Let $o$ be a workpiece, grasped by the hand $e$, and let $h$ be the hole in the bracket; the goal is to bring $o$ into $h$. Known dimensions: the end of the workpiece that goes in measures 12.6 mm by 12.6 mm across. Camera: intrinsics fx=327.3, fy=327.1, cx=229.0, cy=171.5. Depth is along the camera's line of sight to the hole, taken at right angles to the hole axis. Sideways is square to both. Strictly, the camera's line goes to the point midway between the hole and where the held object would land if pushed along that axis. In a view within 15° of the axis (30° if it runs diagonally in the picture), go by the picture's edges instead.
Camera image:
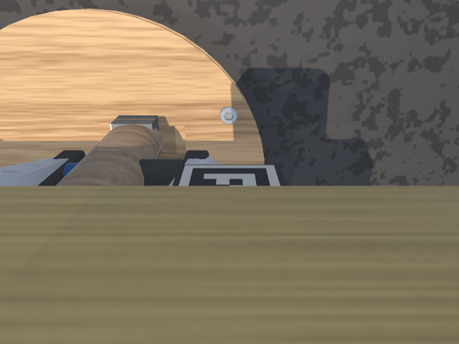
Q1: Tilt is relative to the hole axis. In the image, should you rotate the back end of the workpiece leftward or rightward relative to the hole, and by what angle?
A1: Rightward, 4°
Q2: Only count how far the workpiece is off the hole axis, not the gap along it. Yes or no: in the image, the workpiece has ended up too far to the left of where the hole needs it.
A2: Yes
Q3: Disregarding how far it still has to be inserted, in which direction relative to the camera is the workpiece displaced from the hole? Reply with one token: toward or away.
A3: toward
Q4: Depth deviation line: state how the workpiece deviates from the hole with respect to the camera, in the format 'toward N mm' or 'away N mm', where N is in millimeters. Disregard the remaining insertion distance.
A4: toward 4 mm
